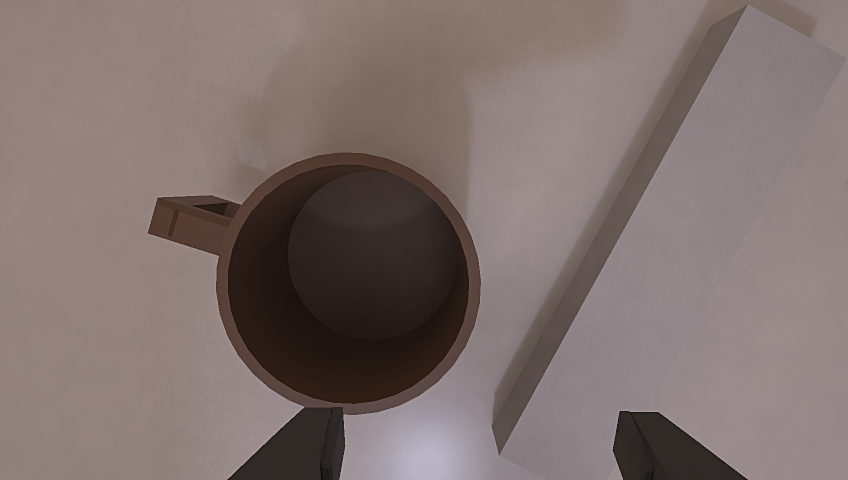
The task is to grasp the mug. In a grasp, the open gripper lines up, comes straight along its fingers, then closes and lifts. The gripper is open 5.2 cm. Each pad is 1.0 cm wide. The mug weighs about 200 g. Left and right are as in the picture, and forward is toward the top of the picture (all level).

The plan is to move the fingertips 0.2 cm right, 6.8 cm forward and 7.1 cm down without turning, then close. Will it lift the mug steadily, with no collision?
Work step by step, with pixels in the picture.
Open fingertips: (382, 111) and (558, 113)
Their height above the table: 7.8 cm
Way in: clear.
Between the pads: nothing. They close 0.7 cm to the side of it.
Answer: No

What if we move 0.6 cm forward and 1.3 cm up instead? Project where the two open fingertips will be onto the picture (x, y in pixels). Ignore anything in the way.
(334, 422) and (638, 426)

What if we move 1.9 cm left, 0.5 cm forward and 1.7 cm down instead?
(267, 371) and (504, 374)

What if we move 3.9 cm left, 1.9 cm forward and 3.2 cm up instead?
(31, 380) and (403, 385)

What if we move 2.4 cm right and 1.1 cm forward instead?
(471, 372) and (745, 376)

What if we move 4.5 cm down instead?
(367, 361) and (565, 363)

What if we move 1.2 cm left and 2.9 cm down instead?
(312, 378) and (530, 381)
